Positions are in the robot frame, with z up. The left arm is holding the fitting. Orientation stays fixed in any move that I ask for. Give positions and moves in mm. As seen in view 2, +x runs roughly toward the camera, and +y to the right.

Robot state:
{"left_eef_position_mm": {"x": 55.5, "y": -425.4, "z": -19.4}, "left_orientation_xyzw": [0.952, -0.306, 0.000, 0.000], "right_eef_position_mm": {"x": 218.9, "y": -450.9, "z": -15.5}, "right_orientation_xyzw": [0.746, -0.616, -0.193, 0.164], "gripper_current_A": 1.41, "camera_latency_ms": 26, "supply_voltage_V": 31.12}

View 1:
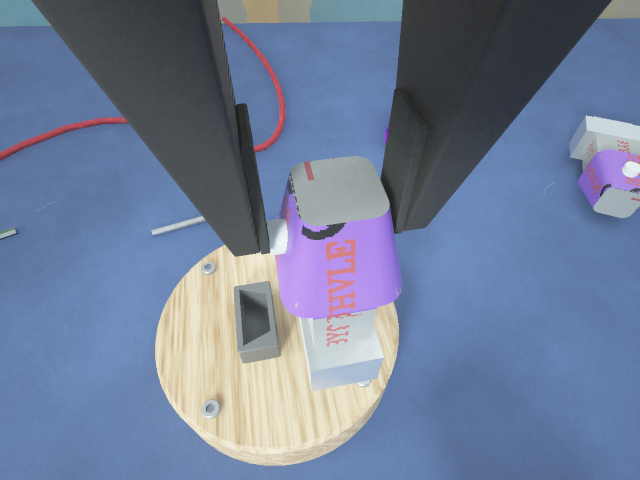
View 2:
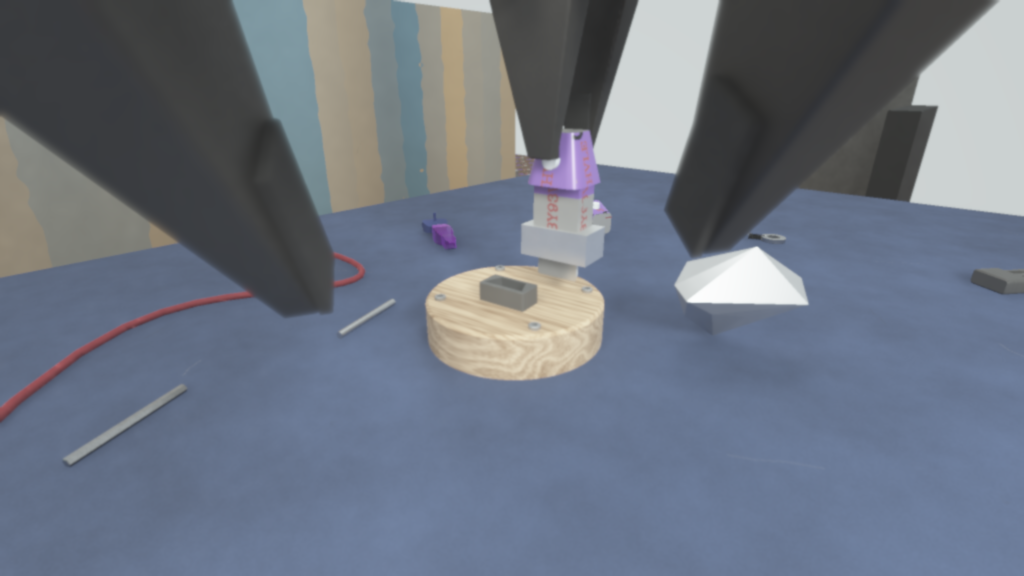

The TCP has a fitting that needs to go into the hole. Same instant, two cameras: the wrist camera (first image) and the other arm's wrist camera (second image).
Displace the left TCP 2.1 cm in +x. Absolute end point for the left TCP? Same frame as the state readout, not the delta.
{"x": 76.5, "y": -425.4, "z": -19.4}
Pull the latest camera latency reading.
26 ms
